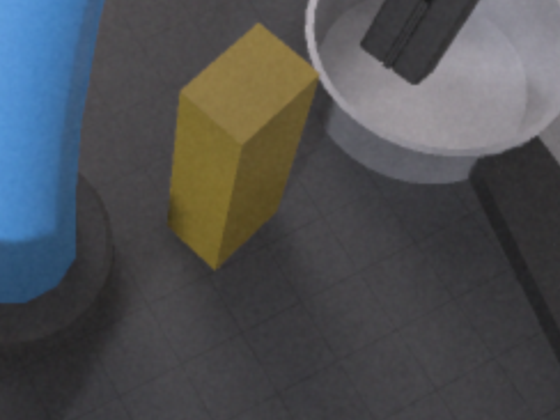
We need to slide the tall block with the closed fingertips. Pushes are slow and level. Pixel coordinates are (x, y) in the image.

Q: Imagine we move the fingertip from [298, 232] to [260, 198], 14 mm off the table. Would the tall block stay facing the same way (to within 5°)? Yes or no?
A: No
